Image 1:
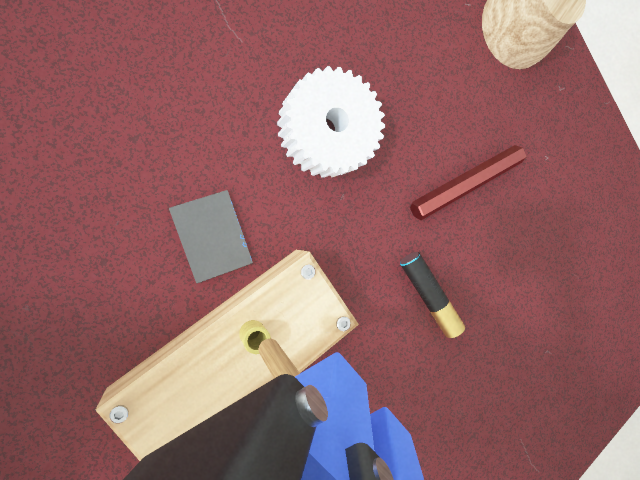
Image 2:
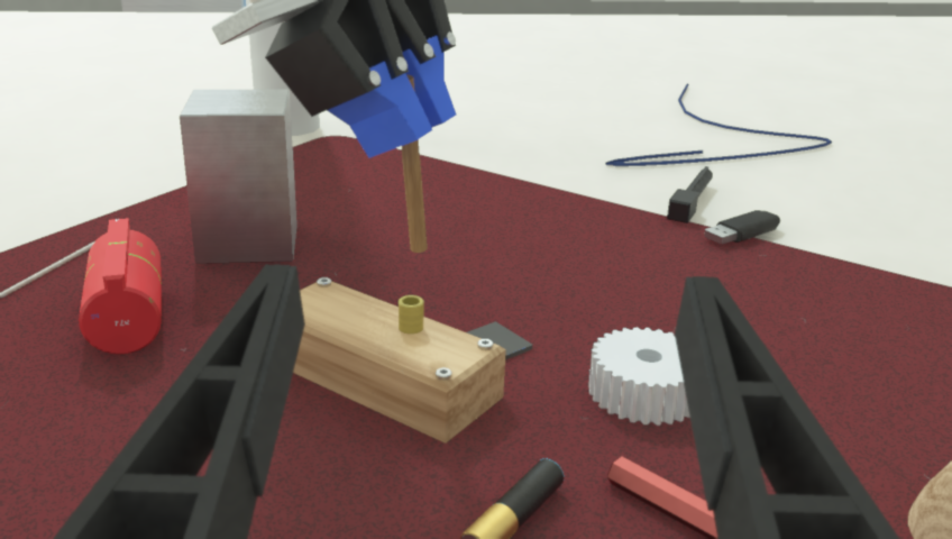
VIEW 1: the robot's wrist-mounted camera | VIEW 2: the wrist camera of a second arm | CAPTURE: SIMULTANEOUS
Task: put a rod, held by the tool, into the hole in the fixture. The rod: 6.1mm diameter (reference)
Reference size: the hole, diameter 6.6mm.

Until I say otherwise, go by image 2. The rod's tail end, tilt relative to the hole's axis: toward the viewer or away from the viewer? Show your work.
If it were straight, the rod would be seen about 65° from end-on
It's seen about 61° from end-on
Its tail end leans 65 - 61 = 4° toward the viewer, so its leading end points away from the viewer
So: Toward
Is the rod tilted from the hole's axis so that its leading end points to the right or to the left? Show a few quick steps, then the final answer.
Leading end at [418, 248]
30 mm back along its center line: [412, 173]
If it were straight, that would be at [419, 170]
The difference has a component of 6.9 px to the left
At about 2.87 px/mm, that's 6.9 / 2.87 = 2.4 mm
Its tail end leans asin(2.4 / 30) = 5° that way, so its leading end points to the right
So: Right
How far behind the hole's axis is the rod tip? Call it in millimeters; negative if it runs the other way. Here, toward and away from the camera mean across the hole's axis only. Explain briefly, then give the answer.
Image 2: leading end at [418, 248], hole at [411, 300]
Image 1: leading end at [268, 348], hole at [257, 340]
Let g be the gap along the axis, d the offset away from image 2's camera, and s the offset to the right in image 2
s ≈ 2.8 mm
In image 2 it looks 19.0 mm out along the axis: 0.88 g + 0.47 d = 19.0
In image 1 it looks 3.8 mm out along the axis: 0.29 g - 0.72 d - 0.63 s = 3.8
Solving: g = 21.2 mm, d = 0.8 mm
So: +0.8
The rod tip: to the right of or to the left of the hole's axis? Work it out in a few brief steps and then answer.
Leading end at [418, 248], hole at [411, 300]
Gap along the axis ≈ 21.0 mm
Pushed straight in, it lands at [418, 299]
Its miss has a component of 7.5 px to the right
Scale that way ≈ 2.69 px/mm
Offset = 7.5 / 2.69 = 2.8 mm
So: Right
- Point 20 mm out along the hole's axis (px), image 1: [268, 357]
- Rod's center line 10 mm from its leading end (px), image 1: [277, 361]
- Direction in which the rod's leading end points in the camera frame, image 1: [-0.35, -0.11, 0.93]
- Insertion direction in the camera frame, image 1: [-0.31, -0.02, 0.95]
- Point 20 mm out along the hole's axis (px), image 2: [411, 252]
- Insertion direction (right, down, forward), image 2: [-0.03, 0.90, 0.44]
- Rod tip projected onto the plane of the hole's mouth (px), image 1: [257, 332]
